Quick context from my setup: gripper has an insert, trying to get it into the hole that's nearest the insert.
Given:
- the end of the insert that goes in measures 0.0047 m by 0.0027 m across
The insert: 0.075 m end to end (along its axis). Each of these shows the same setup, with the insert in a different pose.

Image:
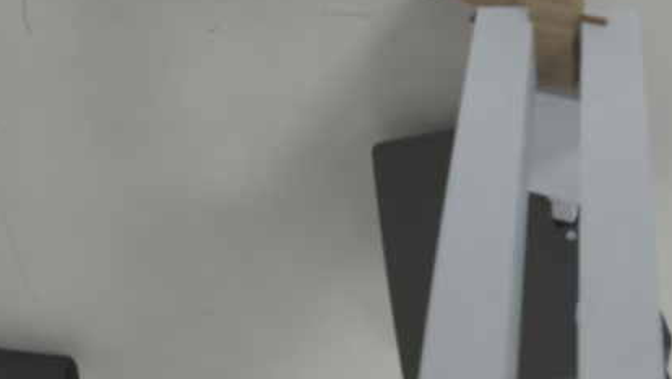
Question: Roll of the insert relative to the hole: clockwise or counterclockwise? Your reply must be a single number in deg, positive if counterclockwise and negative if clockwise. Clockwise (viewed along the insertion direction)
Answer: -34
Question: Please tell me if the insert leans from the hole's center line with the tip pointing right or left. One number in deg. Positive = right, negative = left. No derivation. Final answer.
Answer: 0
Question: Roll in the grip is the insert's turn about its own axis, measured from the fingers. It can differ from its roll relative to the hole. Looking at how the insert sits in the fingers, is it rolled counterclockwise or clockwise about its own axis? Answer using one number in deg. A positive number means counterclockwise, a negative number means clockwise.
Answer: -17

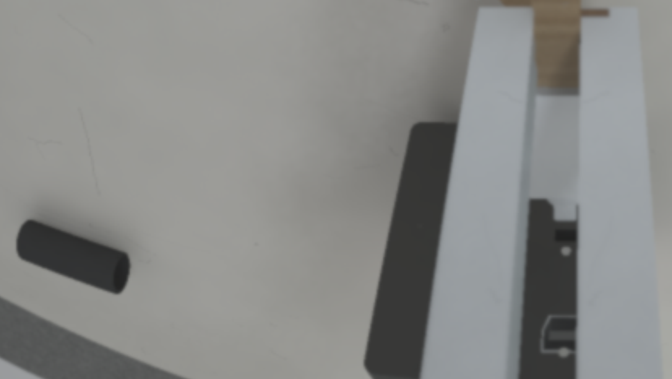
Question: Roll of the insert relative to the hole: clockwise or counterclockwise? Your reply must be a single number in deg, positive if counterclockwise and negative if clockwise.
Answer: 0
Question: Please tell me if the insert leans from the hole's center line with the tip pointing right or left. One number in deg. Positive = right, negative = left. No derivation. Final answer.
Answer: 0
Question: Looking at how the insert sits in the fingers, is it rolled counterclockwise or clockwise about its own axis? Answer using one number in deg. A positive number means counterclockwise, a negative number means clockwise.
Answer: 0

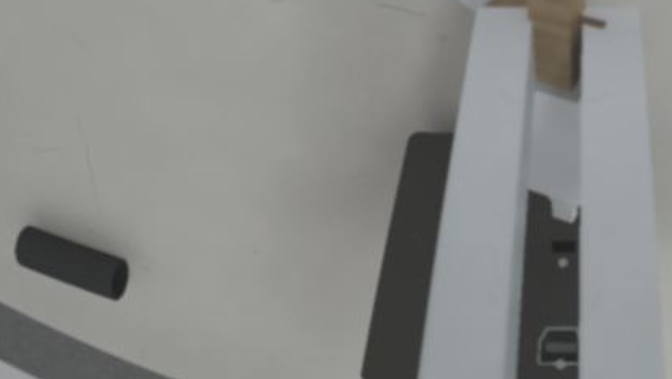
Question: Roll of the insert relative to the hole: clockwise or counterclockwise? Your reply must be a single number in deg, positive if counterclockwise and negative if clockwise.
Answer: -22
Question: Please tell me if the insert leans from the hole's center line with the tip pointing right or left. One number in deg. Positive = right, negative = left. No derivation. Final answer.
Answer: 0
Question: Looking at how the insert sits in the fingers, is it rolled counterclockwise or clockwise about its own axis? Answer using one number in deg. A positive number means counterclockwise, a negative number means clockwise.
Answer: -22

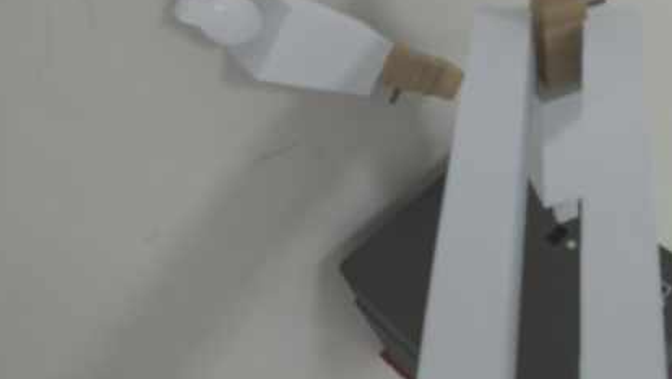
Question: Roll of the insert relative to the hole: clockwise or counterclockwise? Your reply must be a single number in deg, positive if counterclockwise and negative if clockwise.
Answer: -26
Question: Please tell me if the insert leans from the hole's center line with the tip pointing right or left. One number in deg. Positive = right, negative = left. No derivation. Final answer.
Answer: -2
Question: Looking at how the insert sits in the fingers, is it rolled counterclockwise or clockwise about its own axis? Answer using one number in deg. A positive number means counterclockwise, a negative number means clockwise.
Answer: 25

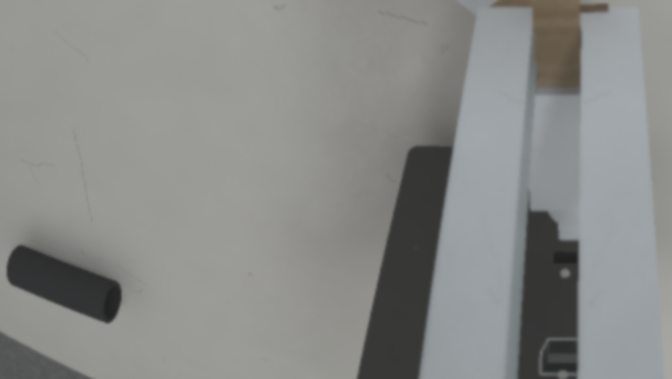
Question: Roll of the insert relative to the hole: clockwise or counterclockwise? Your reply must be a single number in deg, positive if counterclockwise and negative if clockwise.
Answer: 0
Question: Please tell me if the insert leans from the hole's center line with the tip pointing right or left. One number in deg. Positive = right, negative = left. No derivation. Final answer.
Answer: 1
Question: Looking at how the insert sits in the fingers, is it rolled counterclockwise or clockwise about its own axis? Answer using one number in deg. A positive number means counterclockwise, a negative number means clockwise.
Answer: 0

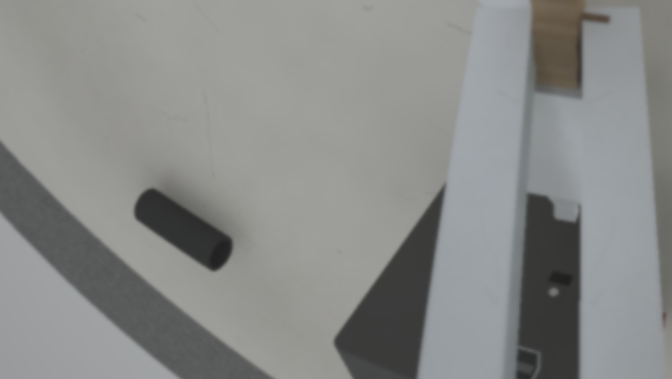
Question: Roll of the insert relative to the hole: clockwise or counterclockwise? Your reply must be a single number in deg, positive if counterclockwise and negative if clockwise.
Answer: 7
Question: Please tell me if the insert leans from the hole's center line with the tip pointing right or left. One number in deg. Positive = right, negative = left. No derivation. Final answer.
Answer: -2
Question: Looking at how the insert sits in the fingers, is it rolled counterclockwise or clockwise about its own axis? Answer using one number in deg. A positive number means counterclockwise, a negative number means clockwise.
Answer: -12

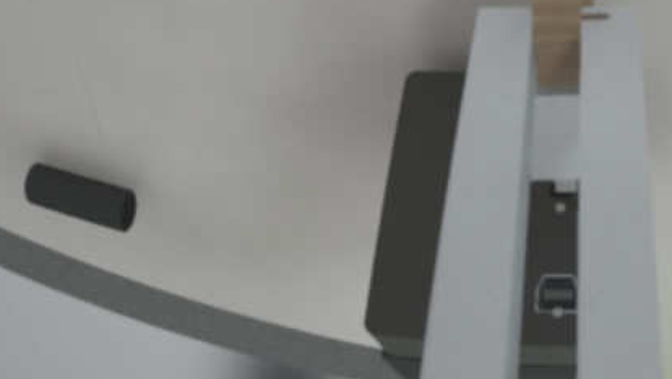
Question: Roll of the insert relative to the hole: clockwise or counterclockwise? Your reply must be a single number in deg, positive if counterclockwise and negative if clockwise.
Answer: 3
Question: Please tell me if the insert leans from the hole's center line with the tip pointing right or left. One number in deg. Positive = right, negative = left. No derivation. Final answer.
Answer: 0
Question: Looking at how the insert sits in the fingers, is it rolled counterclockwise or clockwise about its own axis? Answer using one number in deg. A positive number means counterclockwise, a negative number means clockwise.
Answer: 2

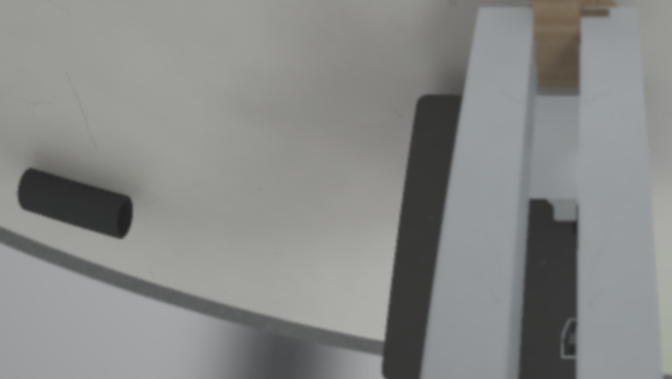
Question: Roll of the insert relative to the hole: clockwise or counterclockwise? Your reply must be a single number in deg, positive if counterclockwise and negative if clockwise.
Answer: 0
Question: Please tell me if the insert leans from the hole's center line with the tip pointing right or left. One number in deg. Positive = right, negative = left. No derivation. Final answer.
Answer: 0
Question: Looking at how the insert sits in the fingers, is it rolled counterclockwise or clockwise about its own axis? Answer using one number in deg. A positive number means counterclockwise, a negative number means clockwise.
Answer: 0
